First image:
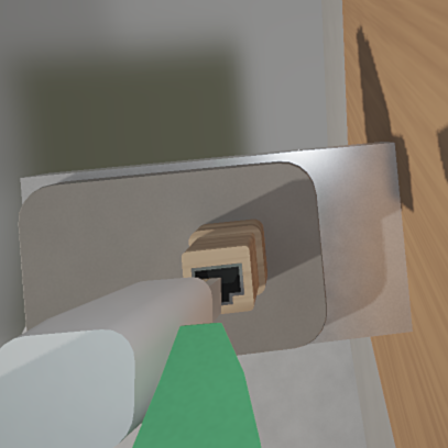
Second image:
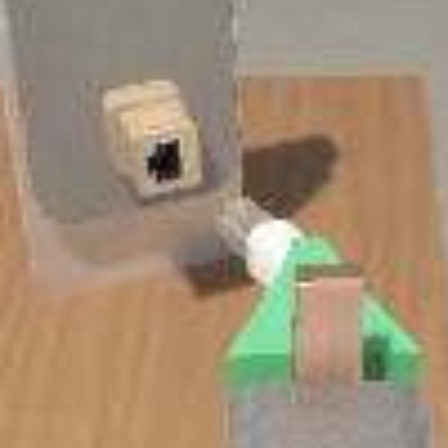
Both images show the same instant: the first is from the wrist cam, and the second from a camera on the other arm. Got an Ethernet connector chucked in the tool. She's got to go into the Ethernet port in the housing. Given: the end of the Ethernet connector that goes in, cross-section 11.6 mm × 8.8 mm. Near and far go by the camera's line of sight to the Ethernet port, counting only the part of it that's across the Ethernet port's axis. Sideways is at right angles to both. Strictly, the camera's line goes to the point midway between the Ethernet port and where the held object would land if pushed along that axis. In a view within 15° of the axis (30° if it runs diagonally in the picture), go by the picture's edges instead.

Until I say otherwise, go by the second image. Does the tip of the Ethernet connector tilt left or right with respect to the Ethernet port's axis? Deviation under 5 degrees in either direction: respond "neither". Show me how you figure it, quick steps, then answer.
Tip at (236, 219)
20 mm back along its center line: (278, 256)
If it were straight, that would be at (263, 261)
The difference has a component of 15.3 px right
At about 4.2 px/mm, that's 15.3 / 4.2 = 3.6 mm
Its rear end leans asin(3.6 / 20) = 10° that way, so its tip points left
Answer: left
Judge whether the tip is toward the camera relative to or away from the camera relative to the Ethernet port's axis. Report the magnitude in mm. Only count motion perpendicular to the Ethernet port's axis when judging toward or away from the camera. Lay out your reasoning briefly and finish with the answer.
The second image: tip at (236, 219), Ethernet port at (167, 161)
The first image: tip at (192, 297), Ethernet port at (217, 281)
Let g be the gap along the axis, d the offset away from the second image's camera, and s the offset to the right in the second image
s ≈ 6.9 mm
In the second image it looks 21.3 mm out along the axis: 0.55 g + 0.84 d - 0.02 s = 21.3
In the first image it looks 4.7 mm out along the axis: 0.37 g - 0.77 d - 0.52 s = 4.7
Solving: g = 32.0 mm, d = 4.6 mm
Answer: 4.6 mm away
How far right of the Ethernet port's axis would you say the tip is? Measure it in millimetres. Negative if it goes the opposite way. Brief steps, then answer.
Tip at (236, 219), Ethernet port at (167, 161)
Gap along the axis ≈ 32.1 mm
Pushed straight in, it lands at (196, 159)
Its miss has a component of 25.4 px right
Scale that way ≈ 3.68 px/mm
Offset = 25.4 / 3.68 = 6.9 mm
Answer: 6.9
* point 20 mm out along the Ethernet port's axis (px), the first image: (201, 313)
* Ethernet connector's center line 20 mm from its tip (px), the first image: (157, 322)
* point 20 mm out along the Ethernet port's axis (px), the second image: (190, 197)
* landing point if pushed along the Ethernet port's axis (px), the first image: (220, 251)
